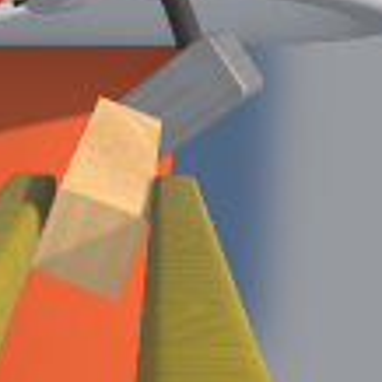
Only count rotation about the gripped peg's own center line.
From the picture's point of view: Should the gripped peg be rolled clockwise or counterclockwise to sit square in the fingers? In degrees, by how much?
counterclockwise, 21 degrees
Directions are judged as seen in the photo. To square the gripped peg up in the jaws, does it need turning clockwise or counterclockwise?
counterclockwise
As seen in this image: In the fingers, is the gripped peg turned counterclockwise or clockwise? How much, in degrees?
clockwise, 21 degrees
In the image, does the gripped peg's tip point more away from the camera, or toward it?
away
